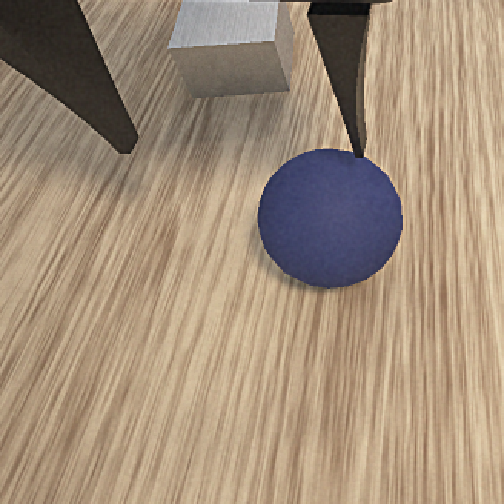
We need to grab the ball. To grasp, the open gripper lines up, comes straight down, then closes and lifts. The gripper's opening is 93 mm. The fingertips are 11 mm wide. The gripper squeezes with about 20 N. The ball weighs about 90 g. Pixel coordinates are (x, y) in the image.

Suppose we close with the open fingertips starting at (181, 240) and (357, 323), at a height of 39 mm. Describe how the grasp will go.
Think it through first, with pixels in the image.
Way in: clear.
Between the pads: nothing. They close 6 mm to the side of it.
Answer: The fingers miss it, and close on air.
